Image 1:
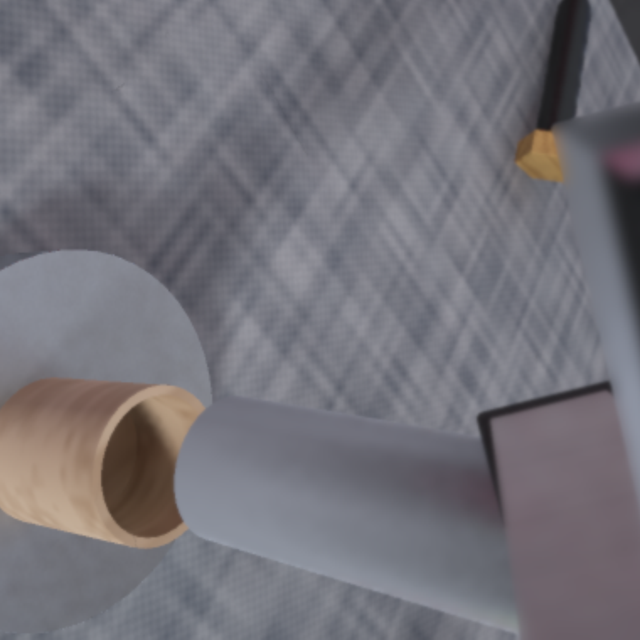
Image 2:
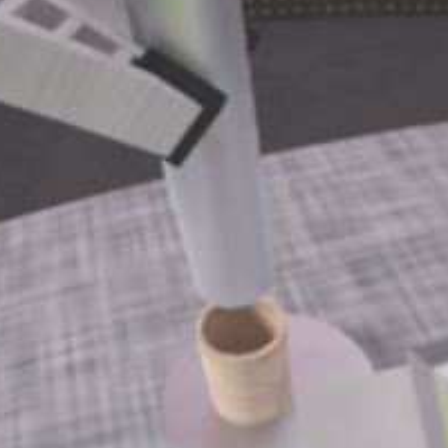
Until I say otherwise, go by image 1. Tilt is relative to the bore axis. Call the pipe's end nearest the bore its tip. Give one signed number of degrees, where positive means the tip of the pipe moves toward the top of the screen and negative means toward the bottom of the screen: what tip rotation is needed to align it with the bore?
-3

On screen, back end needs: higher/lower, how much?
Higher, 3°

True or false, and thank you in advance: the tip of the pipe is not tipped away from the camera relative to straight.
True

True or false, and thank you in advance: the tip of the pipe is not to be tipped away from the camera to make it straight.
False

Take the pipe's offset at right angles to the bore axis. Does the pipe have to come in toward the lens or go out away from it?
out

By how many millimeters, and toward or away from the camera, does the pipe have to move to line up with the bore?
1 mm away from the camera.

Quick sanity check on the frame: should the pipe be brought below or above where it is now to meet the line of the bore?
Below

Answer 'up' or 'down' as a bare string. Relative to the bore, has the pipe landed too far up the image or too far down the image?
up
